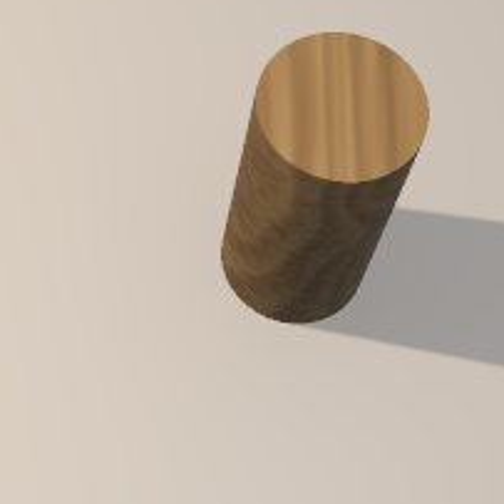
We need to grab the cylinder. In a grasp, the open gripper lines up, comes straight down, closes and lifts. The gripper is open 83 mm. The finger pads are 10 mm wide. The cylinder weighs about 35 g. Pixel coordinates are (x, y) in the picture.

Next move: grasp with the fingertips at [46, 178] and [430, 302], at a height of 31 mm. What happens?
It slips out as the fingers close.
